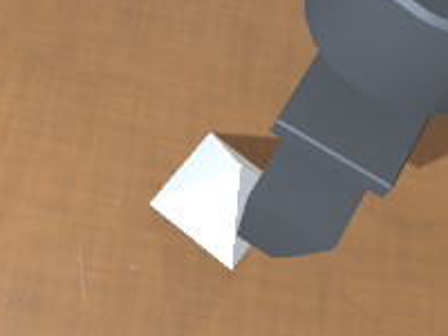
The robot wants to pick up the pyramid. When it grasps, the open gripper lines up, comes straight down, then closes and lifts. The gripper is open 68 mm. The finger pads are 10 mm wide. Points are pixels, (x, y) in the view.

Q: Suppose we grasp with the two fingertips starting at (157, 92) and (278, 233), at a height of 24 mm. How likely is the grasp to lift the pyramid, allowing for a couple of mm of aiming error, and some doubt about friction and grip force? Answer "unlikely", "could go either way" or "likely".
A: could go either way
